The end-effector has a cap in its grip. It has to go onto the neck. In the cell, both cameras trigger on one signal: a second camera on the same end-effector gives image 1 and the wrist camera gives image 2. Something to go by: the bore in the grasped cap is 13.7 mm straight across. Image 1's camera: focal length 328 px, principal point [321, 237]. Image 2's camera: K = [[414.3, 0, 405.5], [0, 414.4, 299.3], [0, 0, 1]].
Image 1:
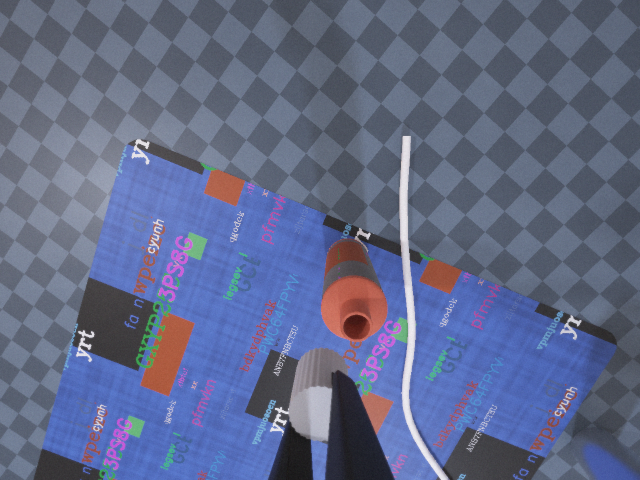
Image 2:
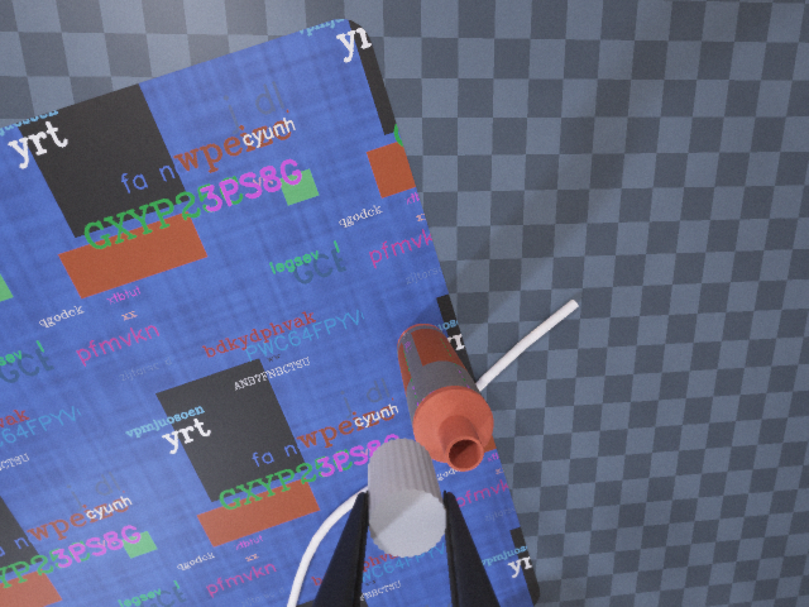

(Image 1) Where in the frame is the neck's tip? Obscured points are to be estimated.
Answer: [356, 327]
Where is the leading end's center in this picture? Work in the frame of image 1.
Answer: [322, 371]
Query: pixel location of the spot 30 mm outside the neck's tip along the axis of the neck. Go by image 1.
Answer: [363, 374]
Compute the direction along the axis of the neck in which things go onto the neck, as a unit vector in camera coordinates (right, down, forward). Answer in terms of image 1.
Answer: [0.04, -0.19, 0.98]
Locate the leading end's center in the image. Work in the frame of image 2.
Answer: [400, 467]
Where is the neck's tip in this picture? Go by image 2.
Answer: [464, 454]
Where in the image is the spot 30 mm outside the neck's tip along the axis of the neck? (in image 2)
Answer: [493, 525]
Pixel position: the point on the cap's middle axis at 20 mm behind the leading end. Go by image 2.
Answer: [407, 515]
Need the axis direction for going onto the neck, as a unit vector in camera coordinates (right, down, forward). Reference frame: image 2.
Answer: [-0.09, -0.21, 0.97]
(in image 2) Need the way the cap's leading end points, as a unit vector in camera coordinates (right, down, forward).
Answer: [-0.10, -0.21, 0.97]
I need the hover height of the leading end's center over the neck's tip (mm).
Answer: 4.2 mm
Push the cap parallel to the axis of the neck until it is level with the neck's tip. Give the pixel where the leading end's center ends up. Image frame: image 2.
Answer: [399, 459]
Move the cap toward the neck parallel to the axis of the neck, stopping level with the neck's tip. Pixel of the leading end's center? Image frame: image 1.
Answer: [322, 364]
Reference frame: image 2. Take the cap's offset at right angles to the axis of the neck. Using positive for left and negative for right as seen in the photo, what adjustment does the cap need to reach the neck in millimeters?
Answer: -20.2 mm
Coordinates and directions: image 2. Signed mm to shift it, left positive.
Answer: -20.2 mm
